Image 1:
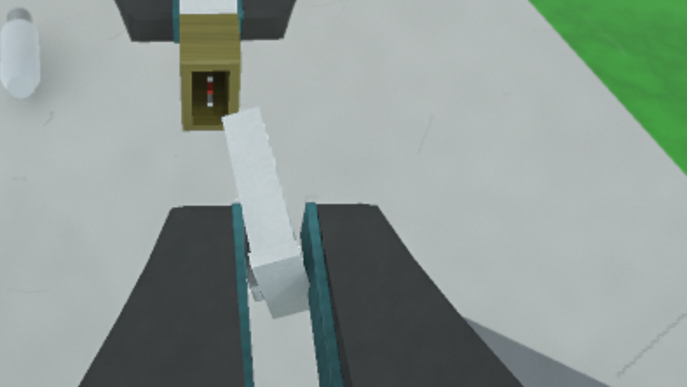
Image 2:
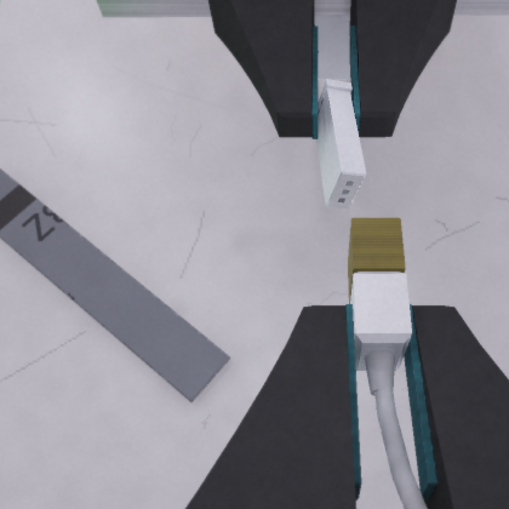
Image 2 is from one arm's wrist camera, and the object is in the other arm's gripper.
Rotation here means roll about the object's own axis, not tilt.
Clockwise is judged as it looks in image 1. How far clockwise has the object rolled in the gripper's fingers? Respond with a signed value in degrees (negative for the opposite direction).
-16

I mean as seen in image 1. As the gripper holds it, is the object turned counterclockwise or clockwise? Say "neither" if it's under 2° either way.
Counterclockwise

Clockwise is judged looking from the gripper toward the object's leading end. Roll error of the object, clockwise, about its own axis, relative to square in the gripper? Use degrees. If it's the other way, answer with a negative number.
-16
